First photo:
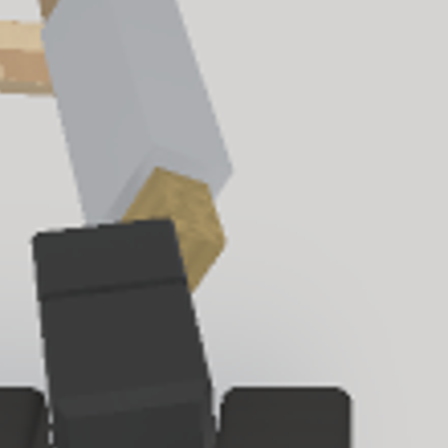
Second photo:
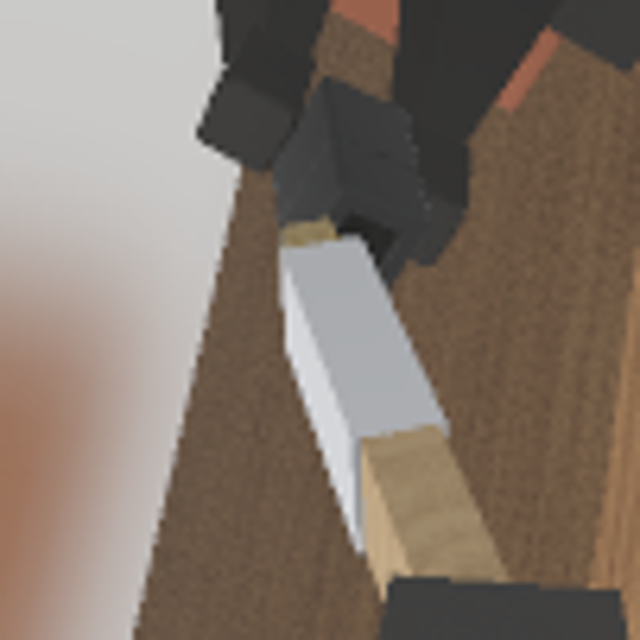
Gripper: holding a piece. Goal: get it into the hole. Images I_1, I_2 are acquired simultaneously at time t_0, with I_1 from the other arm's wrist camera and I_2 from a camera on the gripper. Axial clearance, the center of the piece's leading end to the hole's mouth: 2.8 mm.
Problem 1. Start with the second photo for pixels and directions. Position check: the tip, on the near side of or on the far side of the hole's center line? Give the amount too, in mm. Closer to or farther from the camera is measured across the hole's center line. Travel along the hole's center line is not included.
near side, 3.3 mm
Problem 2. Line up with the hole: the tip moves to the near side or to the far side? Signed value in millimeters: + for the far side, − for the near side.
3.3
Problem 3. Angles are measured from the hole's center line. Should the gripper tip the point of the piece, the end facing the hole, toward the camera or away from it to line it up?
Toward the camera
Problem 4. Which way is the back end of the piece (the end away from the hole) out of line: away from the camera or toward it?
Toward it
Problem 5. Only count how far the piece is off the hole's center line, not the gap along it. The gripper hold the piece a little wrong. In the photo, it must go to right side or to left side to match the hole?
Right side
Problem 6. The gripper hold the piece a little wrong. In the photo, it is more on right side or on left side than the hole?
Left side
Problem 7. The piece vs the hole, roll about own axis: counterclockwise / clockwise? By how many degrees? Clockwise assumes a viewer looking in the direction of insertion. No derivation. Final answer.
counterclockwise, 32°
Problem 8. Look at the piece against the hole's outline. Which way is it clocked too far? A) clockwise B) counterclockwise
B
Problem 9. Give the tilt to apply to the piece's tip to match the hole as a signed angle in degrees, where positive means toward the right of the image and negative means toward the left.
+8°
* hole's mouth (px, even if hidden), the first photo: (108, 291)
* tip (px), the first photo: (179, 268)
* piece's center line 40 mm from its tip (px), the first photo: (103, 5)
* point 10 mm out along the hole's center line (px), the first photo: (97, 229)
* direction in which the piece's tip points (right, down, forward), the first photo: [0.28, 0.58, -0.76]
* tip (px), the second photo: (306, 251)
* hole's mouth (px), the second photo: (357, 253)
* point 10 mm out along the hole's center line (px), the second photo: (366, 312)
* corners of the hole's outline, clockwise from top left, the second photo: (350, 214), (401, 235), (363, 292), (312, 272)
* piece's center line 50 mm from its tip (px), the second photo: (430, 559)
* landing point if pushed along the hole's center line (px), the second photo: (305, 235)
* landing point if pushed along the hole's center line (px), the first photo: (184, 286)
